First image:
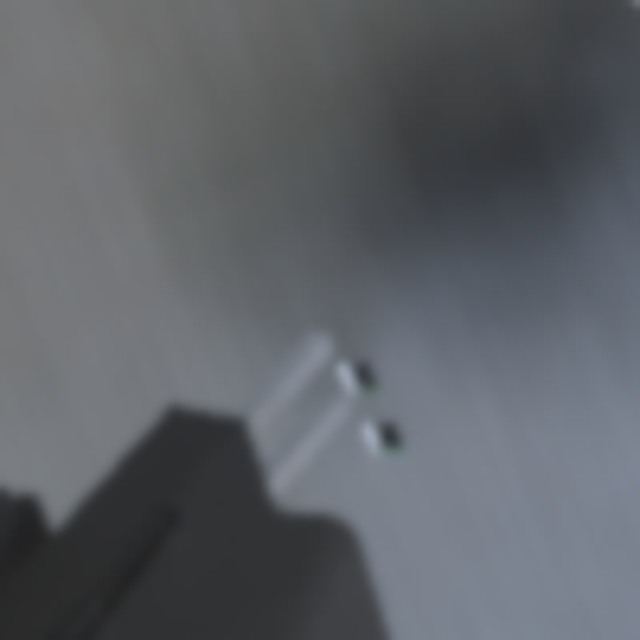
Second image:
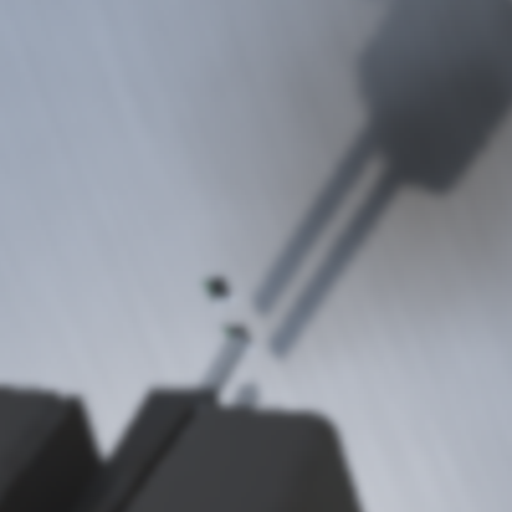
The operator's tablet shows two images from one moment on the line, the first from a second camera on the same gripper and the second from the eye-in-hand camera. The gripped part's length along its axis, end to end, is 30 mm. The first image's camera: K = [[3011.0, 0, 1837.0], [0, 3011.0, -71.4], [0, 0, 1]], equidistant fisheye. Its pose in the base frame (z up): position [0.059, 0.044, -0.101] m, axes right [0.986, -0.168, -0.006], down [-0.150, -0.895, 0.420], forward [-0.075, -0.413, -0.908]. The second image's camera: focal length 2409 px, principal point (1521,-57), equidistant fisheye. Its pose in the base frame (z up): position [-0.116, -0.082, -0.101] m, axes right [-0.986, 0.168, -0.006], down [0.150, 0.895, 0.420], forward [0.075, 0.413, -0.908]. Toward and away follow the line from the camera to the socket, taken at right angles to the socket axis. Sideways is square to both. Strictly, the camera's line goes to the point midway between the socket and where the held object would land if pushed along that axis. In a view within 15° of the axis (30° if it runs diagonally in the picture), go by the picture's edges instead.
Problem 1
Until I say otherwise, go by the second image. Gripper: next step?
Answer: Tilt the gripped part's rear end 4.0° left and 8.3° away from the camera, pivoting on its tip. Turn it 7.6° counterclockwise, as seen from its rear end. Shift the gripped part 2.8 mm left and 1.3 mm towards the camera. Then guide it straight in.
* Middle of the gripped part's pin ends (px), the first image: (331,371)
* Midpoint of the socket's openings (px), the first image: (373,408)
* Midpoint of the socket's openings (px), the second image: (227,314)
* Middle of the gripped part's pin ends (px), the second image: (244,365)
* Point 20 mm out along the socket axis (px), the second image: (80,507)
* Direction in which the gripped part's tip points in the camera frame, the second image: [-0.15, -0.37, 0.92]
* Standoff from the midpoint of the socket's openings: 1.3 mm
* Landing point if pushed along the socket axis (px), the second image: (253,354)
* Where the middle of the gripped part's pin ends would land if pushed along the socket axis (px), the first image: (341,357)
